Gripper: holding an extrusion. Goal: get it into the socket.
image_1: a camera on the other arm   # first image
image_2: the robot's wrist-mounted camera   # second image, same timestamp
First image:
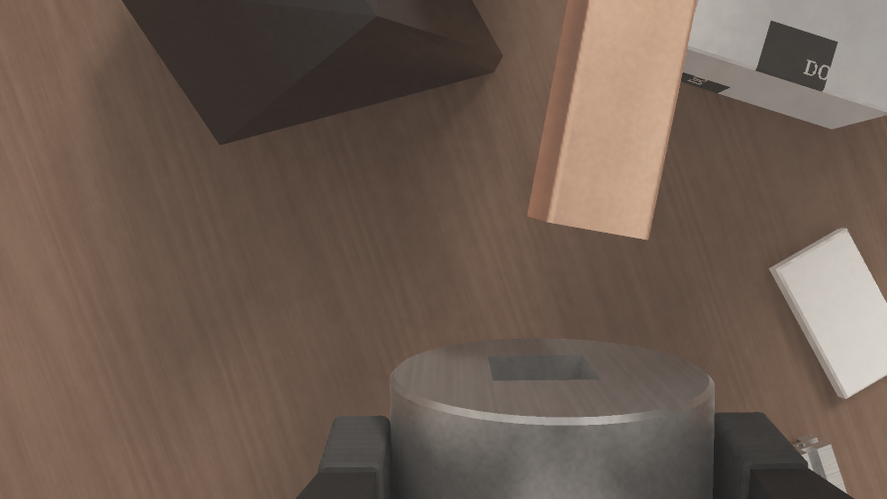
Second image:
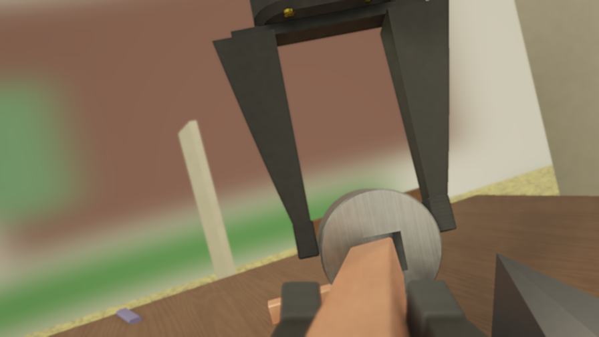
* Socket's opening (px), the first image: [540, 367]
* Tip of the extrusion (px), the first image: [584, 227]
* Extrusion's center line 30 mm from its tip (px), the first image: [624, 24]
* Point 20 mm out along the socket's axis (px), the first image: [540, 236]
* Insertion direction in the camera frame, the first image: [0.01, 1.00, 0.09]
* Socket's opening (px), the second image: [384, 254]
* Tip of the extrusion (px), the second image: [376, 263]
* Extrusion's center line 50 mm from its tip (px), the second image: [370, 301]
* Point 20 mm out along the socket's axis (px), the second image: [394, 261]
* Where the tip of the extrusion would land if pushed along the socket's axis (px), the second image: [367, 255]
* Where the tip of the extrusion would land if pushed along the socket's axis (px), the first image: [583, 367]
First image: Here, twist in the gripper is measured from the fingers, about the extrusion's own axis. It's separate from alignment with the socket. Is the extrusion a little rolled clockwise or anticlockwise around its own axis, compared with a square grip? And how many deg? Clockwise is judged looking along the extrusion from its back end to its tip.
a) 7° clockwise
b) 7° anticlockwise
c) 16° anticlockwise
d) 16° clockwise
c
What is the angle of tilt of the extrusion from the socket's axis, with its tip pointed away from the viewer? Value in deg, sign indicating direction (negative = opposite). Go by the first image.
-2
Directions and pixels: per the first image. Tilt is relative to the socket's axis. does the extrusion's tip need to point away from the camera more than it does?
yes
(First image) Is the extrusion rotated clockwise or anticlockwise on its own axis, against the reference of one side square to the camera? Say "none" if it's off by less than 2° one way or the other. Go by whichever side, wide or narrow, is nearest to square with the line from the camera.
Anticlockwise
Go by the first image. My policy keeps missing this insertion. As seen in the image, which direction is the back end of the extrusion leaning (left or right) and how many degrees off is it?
Right, 11 degrees
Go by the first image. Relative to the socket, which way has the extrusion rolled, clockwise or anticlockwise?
Anticlockwise
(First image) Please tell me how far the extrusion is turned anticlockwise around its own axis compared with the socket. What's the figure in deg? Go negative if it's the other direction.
+6
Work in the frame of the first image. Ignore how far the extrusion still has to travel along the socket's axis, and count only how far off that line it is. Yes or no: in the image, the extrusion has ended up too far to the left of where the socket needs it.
No
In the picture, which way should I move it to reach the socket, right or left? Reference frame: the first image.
left
